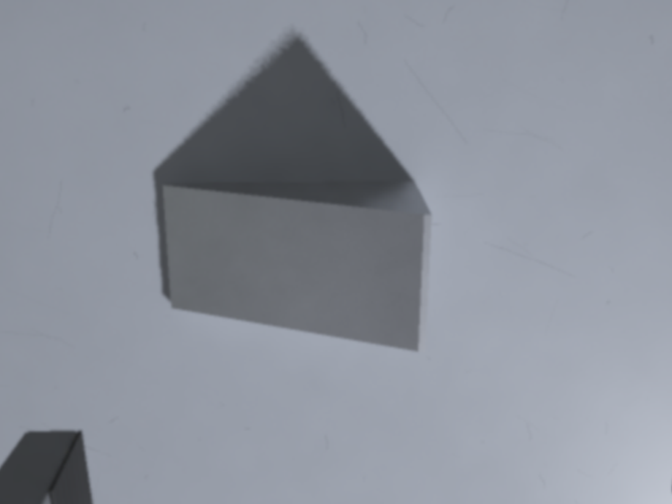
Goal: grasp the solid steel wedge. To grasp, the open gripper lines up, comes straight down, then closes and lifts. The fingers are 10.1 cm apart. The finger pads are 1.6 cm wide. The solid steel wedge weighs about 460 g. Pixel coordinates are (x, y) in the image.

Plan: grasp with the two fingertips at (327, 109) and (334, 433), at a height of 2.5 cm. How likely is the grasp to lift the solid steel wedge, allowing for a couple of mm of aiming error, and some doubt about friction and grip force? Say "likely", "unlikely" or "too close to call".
too close to call
